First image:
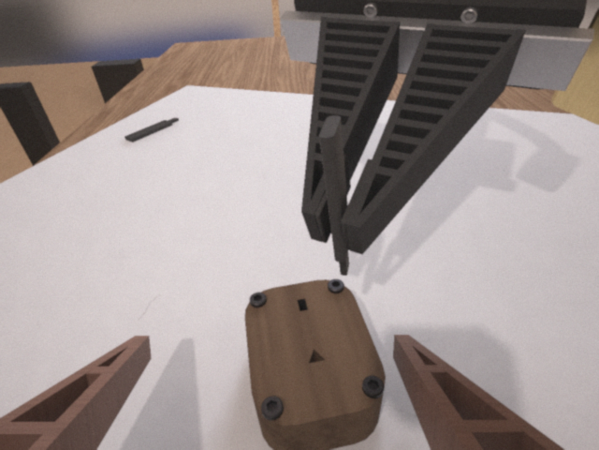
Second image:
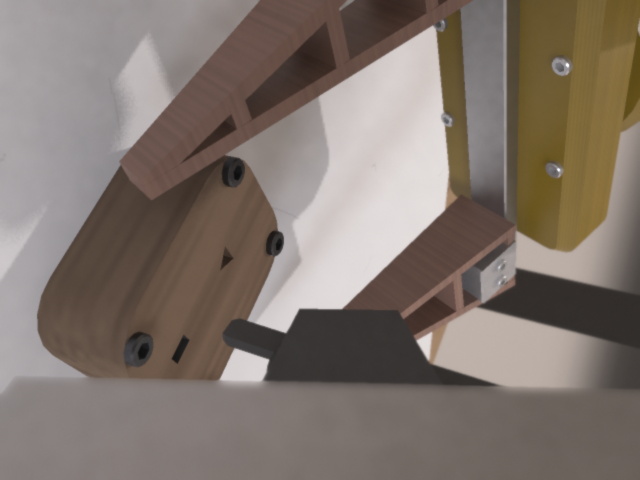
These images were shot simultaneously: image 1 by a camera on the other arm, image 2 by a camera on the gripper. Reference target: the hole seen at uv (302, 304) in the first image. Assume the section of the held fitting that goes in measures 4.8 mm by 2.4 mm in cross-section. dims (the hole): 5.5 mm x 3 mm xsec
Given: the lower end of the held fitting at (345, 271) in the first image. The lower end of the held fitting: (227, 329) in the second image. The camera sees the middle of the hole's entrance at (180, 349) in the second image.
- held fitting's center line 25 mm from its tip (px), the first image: (339, 212)
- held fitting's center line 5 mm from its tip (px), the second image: (252, 338)
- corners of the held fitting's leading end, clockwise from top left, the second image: (231, 319), (232, 326), (222, 340), (222, 333)
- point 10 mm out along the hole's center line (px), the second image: (221, 363)
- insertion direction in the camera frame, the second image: [-0.90, -0.21, 0.38]
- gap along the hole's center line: 16.0 mm
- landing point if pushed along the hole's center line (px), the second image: (154, 307)
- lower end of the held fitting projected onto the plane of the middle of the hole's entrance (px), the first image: (343, 303)
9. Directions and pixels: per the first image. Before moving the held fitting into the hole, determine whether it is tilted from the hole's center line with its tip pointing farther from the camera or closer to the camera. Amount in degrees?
2° farther
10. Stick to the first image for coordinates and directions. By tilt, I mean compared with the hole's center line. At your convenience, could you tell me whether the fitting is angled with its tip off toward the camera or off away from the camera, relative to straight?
Away
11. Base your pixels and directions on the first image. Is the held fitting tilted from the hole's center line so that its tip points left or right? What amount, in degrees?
6° right
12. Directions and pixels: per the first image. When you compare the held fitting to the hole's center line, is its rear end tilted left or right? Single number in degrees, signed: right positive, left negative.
-6
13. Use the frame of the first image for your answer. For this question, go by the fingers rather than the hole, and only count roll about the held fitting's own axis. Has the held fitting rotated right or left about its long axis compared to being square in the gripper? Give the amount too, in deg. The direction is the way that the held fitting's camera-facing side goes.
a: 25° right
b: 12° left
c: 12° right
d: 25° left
c
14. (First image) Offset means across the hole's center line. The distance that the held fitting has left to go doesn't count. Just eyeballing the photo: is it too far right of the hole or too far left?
It's too far right.
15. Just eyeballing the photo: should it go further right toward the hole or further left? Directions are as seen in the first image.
It should go further left.
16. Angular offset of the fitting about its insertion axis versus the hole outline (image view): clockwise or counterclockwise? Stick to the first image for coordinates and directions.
clockwise
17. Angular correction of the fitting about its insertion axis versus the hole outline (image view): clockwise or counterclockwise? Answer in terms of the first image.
counterclockwise
